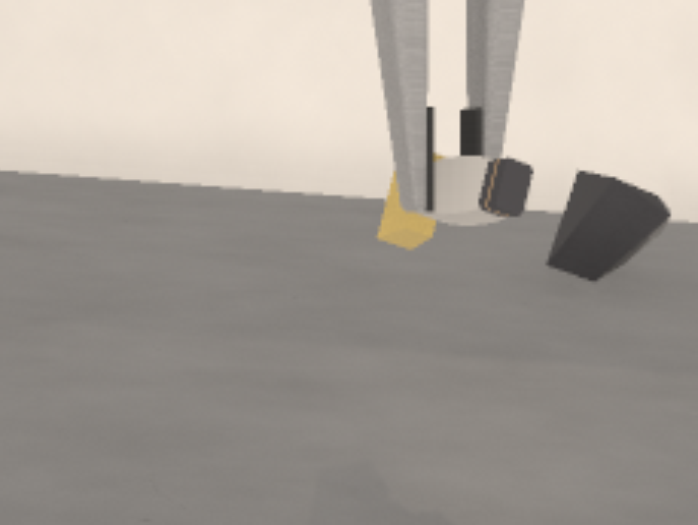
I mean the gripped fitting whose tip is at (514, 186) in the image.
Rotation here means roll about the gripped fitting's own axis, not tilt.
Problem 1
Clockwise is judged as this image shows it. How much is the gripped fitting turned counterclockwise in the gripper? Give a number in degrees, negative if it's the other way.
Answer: -17
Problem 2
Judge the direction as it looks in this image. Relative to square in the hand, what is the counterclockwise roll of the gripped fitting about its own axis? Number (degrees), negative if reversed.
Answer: -17
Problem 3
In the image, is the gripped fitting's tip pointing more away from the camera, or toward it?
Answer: Toward
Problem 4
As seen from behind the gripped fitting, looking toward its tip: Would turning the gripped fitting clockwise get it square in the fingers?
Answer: Yes
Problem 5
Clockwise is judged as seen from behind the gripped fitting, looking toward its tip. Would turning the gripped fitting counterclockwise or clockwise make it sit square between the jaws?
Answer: Clockwise
